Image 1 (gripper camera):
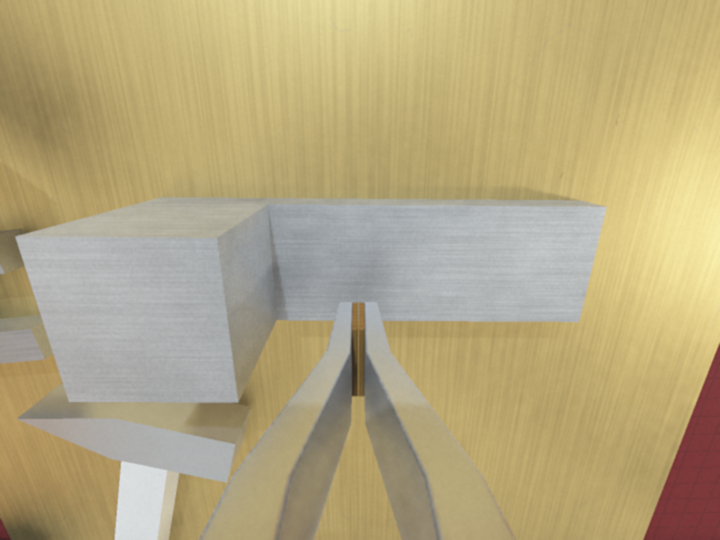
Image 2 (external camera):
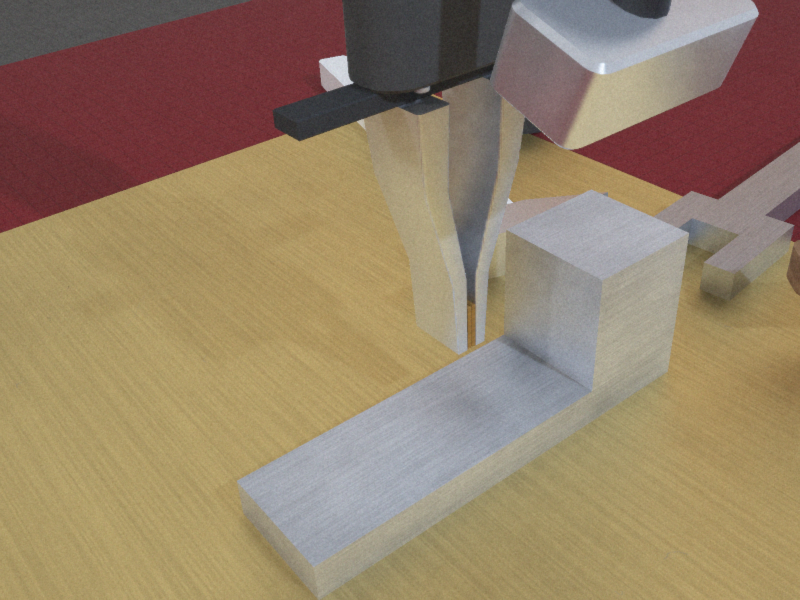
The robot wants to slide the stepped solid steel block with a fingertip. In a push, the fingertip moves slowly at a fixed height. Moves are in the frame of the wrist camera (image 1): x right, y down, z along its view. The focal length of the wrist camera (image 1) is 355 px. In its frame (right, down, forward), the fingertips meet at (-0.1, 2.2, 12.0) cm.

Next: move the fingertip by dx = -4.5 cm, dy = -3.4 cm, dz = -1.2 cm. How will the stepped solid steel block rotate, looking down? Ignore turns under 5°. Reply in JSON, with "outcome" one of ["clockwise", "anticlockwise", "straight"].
{"outcome": "straight"}
